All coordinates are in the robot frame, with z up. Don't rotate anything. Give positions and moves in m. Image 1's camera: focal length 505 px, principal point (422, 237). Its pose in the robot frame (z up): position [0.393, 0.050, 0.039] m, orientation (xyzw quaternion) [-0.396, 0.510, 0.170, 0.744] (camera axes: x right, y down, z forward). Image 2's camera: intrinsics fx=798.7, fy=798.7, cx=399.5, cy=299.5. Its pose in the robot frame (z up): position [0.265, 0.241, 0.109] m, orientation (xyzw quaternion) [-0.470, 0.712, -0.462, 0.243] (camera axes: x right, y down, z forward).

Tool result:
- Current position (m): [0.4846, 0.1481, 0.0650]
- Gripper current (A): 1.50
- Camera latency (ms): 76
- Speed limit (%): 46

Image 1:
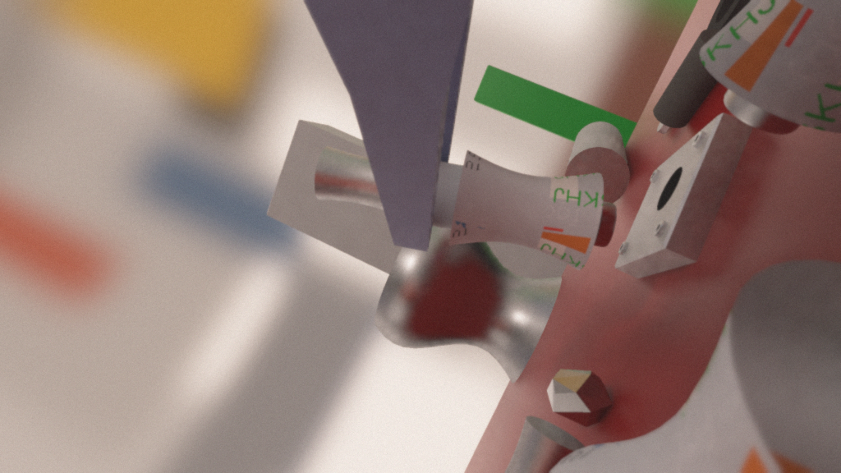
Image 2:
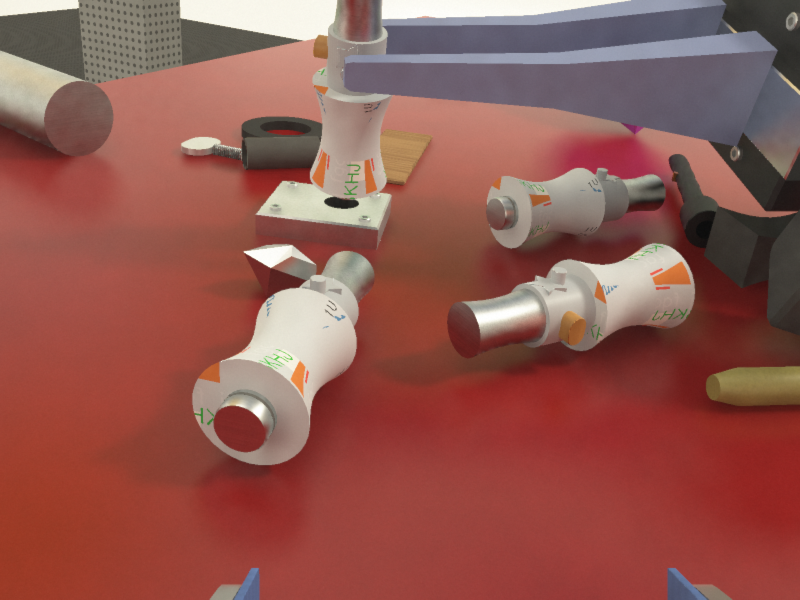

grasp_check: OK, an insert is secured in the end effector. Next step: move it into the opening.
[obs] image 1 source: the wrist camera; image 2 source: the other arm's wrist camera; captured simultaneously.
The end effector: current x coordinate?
0.4846 m

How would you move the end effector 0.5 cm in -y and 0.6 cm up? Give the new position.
[0.4846, 0.1431, 0.0710]

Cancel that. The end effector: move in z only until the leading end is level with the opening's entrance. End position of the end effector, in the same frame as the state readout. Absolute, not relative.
[0.4846, 0.1481, 0.0542]
